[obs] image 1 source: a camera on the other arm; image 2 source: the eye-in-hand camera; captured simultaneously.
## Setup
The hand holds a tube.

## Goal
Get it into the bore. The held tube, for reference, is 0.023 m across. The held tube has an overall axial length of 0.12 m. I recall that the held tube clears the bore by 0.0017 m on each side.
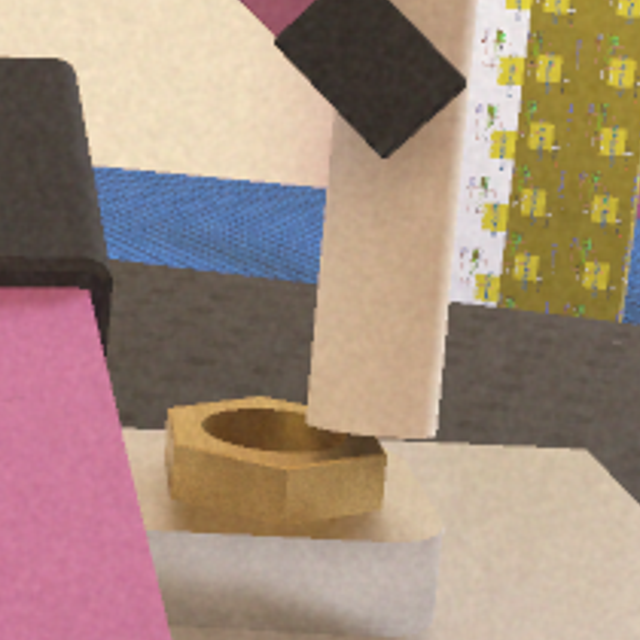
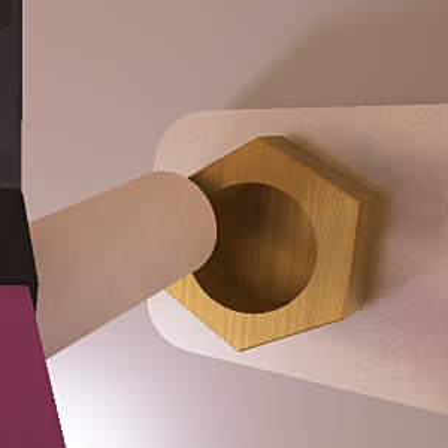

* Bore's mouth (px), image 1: (273, 429)
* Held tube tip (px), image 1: (370, 428)
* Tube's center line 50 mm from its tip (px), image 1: (396, 153)
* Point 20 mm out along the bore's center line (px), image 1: (281, 325)
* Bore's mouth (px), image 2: (247, 249)
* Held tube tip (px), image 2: (166, 224)
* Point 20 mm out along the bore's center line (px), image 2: (197, 264)
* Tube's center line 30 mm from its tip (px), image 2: (76, 269)
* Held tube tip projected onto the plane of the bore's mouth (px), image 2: (171, 223)
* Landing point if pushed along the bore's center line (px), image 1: (369, 439)
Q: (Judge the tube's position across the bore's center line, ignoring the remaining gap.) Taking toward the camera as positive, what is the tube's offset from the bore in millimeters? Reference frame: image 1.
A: 0.7 mm
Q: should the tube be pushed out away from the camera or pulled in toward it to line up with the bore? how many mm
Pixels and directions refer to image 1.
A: pushed out away from the camera, 0.7 mm
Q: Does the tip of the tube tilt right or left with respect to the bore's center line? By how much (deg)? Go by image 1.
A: 0 deg
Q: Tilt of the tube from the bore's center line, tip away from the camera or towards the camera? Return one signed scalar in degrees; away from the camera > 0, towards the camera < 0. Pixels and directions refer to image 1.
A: -10
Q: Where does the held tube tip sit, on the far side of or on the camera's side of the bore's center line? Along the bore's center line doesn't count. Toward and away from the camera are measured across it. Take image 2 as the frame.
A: Far side
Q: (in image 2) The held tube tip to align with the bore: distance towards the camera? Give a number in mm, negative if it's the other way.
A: 14.8
